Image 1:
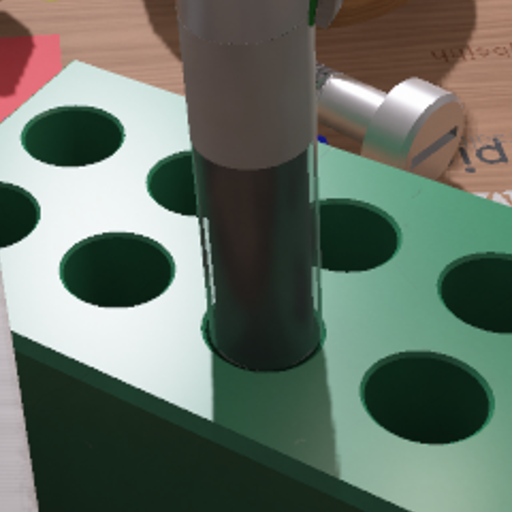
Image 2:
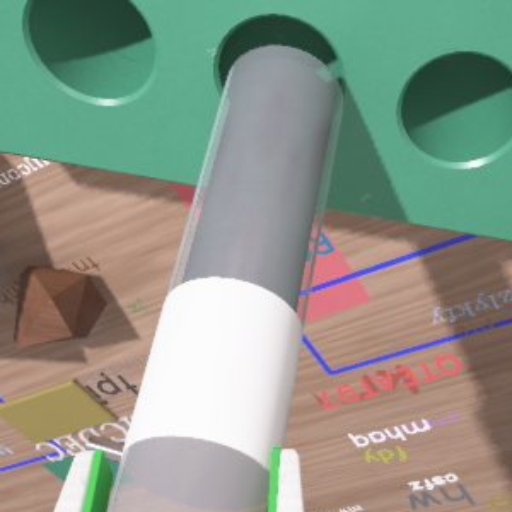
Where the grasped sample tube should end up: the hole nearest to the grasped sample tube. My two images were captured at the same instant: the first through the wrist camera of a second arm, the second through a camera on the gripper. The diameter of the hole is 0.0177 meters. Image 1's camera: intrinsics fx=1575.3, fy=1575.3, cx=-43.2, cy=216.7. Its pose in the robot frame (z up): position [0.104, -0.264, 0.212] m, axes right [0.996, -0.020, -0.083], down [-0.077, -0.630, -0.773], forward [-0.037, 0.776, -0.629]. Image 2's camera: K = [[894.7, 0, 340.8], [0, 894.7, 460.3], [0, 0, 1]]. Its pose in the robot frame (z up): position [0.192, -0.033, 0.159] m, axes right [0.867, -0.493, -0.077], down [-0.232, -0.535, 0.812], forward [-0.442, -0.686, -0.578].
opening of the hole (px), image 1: [263, 329]
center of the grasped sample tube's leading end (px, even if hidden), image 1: [265, 331]
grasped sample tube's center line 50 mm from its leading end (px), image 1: [249, 79]
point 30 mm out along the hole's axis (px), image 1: [271, 175]
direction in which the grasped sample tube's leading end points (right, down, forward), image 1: [0.18, 0.71, 0.68]
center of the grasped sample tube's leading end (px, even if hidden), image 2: [285, 93]
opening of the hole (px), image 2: [279, 79]
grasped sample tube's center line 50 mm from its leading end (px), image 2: [220, 381]
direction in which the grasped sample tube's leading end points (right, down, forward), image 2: [0.12, -0.87, 0.48]
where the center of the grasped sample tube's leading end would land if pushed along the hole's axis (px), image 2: [286, 89]
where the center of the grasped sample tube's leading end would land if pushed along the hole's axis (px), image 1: [265, 336]
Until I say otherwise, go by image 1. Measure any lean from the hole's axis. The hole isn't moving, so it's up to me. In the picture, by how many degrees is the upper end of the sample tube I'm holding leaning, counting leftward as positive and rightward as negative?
4°
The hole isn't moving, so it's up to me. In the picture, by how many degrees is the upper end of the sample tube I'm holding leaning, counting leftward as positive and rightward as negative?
4°
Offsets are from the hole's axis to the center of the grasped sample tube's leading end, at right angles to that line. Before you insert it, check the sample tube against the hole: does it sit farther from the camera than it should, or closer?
Closer
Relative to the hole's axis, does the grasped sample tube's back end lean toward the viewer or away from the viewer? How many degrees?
toward, 5 deg
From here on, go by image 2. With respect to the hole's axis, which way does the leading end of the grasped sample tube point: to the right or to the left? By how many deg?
right, 1 deg
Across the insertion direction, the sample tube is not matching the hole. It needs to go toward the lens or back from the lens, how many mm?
Toward the lens, 1 mm.
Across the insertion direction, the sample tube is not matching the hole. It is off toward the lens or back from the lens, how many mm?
Back from the lens, 1 mm.
